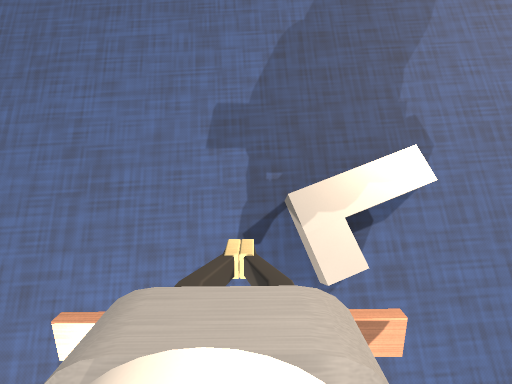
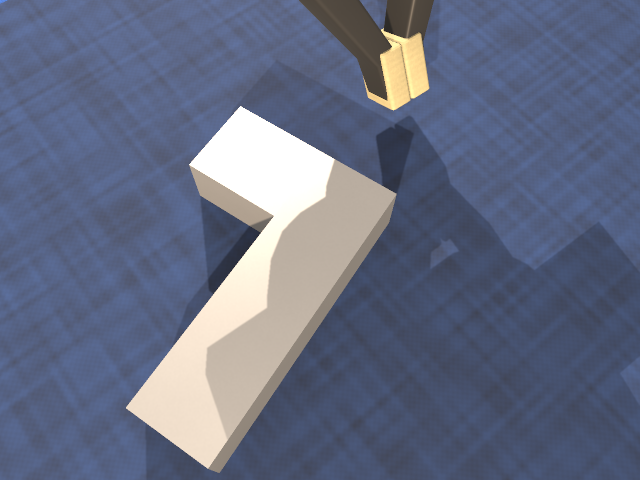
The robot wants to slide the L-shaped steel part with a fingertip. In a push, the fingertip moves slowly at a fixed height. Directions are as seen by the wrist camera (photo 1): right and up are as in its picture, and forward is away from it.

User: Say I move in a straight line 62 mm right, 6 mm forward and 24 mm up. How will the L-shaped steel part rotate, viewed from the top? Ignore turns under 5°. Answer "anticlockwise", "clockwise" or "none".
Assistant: none

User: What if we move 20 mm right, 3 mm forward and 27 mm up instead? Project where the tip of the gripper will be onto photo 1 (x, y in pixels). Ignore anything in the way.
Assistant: (271, 208)

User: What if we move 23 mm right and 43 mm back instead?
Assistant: (284, 270)

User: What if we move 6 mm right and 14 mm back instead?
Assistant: (249, 255)
